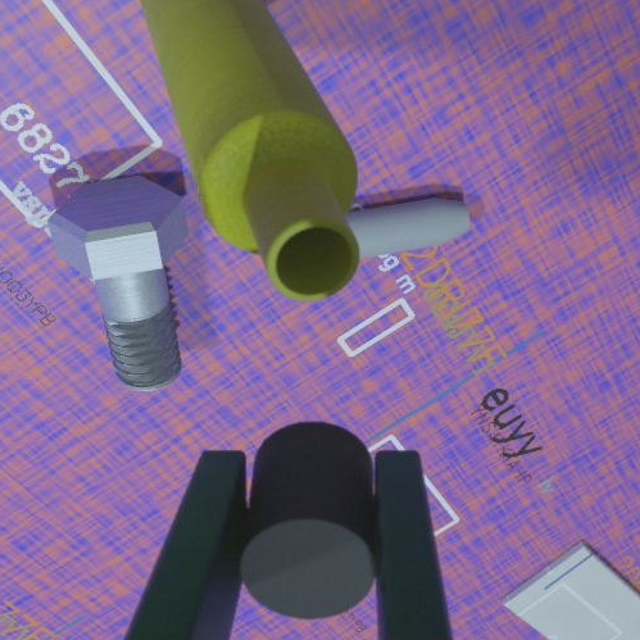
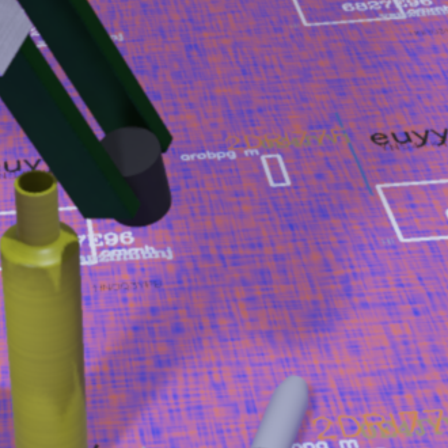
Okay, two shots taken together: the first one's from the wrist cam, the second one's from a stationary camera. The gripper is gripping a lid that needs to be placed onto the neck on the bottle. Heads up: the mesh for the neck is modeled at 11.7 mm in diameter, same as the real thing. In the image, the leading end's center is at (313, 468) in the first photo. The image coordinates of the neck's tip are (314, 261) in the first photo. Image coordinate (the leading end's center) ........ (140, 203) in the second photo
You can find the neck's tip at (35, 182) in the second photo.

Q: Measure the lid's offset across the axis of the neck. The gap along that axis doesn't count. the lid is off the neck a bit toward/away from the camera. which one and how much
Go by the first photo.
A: away, 29 mm
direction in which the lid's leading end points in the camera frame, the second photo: [0.27, 0.69, 0.68]
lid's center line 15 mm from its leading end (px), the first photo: (309, 543)
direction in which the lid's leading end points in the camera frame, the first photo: [0.00, -0.53, 0.85]
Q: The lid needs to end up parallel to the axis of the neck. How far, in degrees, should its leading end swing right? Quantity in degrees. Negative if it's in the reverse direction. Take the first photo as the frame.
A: -13
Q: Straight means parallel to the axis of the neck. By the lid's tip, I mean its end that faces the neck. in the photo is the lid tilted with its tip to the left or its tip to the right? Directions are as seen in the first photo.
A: right
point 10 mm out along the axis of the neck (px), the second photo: (33, 151)
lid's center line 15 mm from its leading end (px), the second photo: (130, 164)
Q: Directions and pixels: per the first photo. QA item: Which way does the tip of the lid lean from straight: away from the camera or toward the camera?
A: The tip leans 8° away from the camera.
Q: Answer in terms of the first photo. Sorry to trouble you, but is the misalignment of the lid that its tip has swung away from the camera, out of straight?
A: Yes
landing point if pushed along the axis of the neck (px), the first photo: (308, 453)
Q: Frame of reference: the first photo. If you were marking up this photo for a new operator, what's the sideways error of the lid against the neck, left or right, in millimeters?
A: Left, 10 mm
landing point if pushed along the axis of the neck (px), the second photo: (140, 213)
